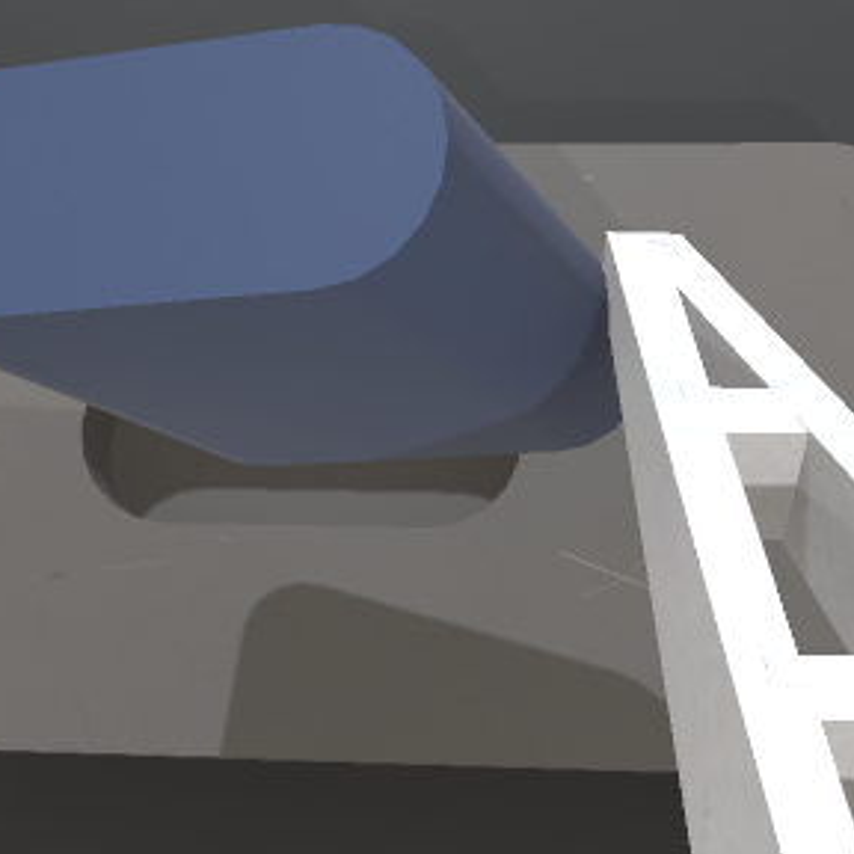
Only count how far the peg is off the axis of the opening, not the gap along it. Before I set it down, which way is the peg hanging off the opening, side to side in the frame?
Right

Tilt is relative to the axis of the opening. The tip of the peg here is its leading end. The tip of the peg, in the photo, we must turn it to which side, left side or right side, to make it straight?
left

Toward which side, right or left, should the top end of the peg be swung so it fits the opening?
right
